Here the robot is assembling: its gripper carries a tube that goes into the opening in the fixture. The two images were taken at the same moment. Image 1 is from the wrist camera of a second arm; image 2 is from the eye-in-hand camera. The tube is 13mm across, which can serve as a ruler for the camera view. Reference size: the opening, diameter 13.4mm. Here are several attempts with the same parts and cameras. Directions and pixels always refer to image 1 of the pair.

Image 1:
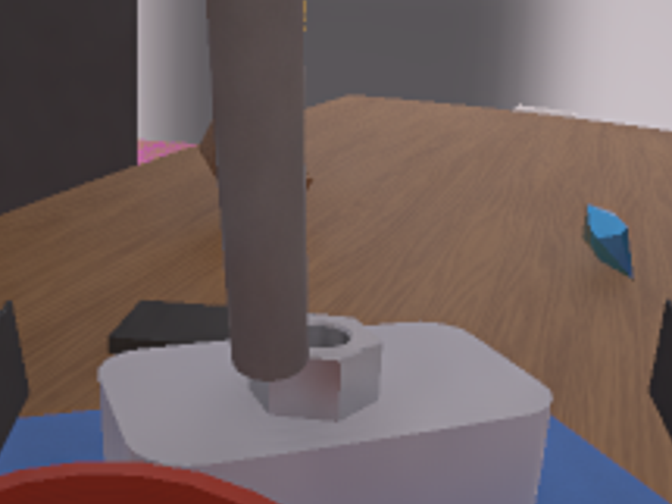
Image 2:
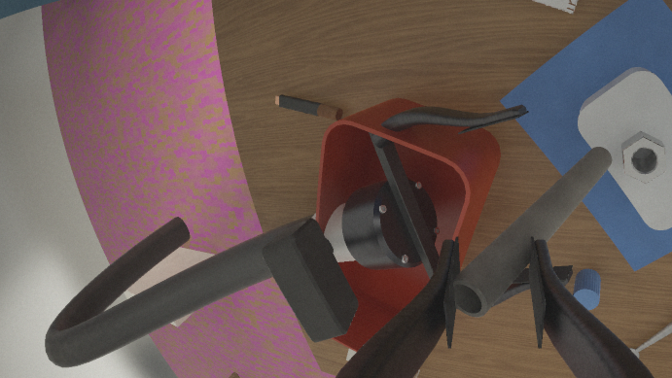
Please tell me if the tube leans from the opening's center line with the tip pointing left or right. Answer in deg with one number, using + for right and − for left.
3.0
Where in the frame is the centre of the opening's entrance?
(315, 333)

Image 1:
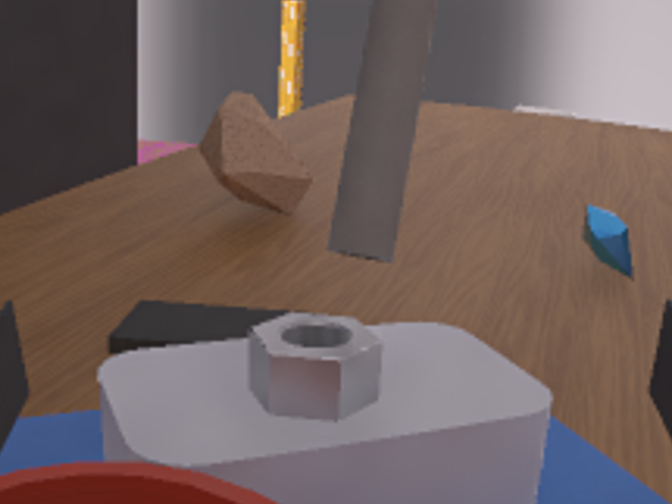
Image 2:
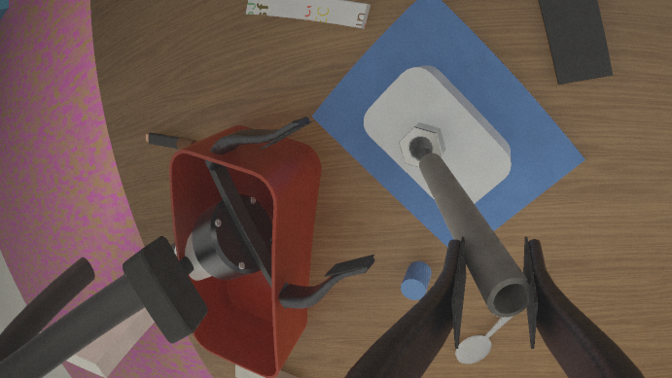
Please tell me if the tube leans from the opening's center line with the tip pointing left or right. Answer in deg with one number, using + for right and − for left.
-7.3
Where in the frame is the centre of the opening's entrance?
(315, 333)

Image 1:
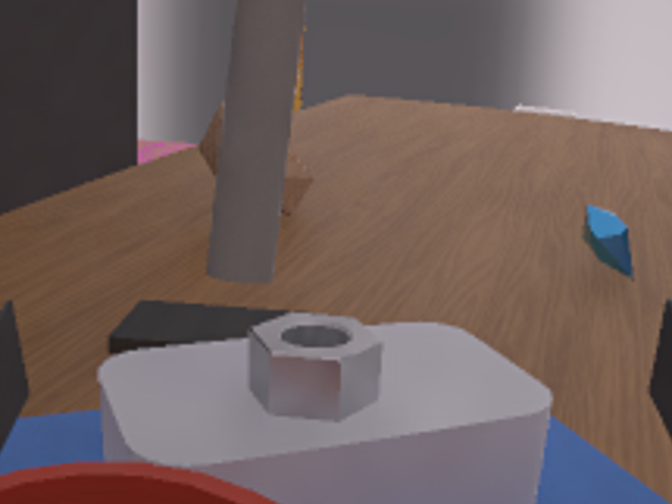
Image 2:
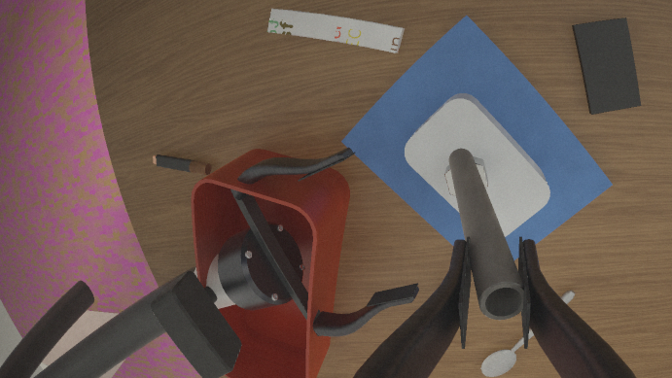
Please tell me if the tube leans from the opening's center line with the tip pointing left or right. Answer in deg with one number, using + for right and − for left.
-4.8
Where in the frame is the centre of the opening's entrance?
(315, 333)
